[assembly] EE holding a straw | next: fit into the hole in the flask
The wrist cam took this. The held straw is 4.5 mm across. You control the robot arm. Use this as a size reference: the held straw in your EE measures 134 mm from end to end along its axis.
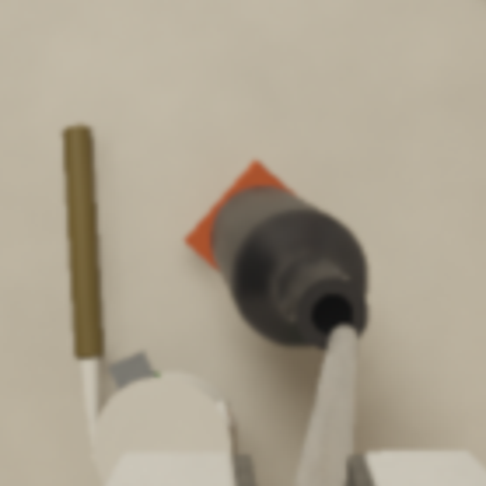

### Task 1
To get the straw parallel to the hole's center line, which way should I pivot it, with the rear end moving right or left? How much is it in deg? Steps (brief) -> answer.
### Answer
Tip at (344, 340)
50 mm back along its center line: (336, 391)
If it were straight, that would be at (410, 419)
The difference has a component of 72.9 px left
At about 8.2 px/mm, that's 72.9 / 8.2 = 8.9 mm
Its rear end leans asin(8.9 / 50) = 10° that way, so its tip points right
Final answer: Right, 10°
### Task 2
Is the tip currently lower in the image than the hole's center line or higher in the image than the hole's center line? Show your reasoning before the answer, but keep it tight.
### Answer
Tip at (344, 340), hole at (332, 314)
Gap along the axis ≈ 19.0 mm
Pushed straight in, it lands at (326, 320)
Its miss has a component of 5.7 px down in the image
Scale that way ≈ 5.63 px/mm
Offset = 5.7 / 5.63 = 1.0 mm
Final answer: Lower
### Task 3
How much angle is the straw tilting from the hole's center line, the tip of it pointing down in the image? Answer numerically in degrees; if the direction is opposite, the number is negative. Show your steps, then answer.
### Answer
Tip at (344, 340)
50 mm back along its center line: (336, 391)
If it were straight, that would be at (410, 419)
The difference has a component of 26.7 px up in the image
At about 8.16 px/mm, that's 26.7 / 8.16 = 3.3 mm
Its rear end leans asin(3.3 / 50) = 4° that way, so its tip points down in the image
Final answer: 4
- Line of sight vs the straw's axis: 7°
